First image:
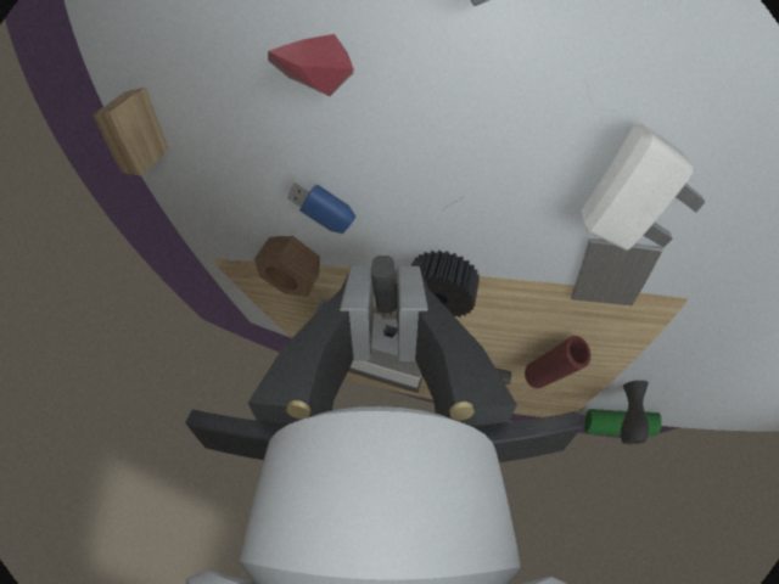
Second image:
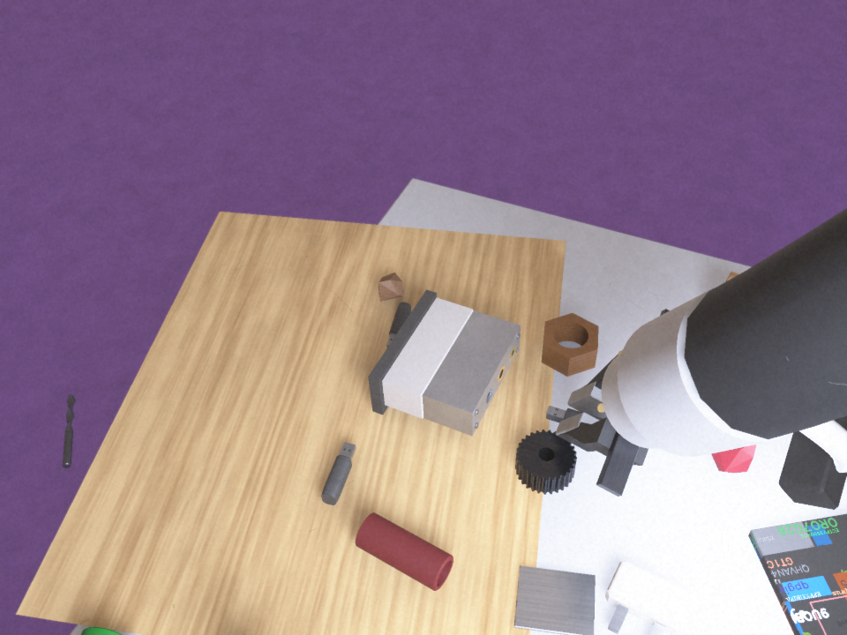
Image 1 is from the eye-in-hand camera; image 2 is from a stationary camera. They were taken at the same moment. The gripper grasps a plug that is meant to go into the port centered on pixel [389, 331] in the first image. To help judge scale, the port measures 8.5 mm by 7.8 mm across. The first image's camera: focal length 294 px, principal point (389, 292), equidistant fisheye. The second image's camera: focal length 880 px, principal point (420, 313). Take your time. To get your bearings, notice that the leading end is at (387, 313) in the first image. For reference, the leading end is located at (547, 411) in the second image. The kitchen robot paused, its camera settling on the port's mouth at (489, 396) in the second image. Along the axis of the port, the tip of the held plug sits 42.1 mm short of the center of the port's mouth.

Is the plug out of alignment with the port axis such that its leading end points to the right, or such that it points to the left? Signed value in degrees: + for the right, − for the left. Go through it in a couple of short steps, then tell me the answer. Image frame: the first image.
Leading end at (387, 313)
30 mm back along its center line: (384, 282)
If it were straight, that would be at (387, 282)
The difference has a component of 2.5 px to the left
At about 2.22 px/mm, that's 2.5 / 2.22 = 1.1 mm
Its back end leans asin(1.1 / 30) = 2° that way, so its leading end points to the right
Answer: 2
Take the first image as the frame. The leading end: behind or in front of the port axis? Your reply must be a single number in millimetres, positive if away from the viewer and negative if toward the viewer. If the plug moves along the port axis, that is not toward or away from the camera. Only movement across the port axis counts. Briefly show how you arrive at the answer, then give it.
The first image: leading end at (387, 313), port at (389, 331)
The second image: leading end at (547, 411), port at (489, 396)
Let g be the gap along the axis, d the offset away from the first image's camera, and s the offset to the right in the first image
s ≈ -0.9 mm
In the first image it looks 9.8 mm out along the axis: 0.41 g + 0.91 d = 9.8
In the second image it looks 39.2 mm out along the axis: 0.97 g + 0.22 d - 0.07 s = 39.2
Solving: g = 42.2 mm, d = -8.3 mm
Answer: -8.3
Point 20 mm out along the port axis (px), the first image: (389, 318)
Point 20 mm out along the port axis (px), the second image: (516, 405)
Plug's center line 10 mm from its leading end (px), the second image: (562, 415)
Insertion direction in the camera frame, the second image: [-0.90, -0.29, 0.33]
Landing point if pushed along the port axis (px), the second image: (488, 390)
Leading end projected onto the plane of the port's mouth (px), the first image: (388, 342)
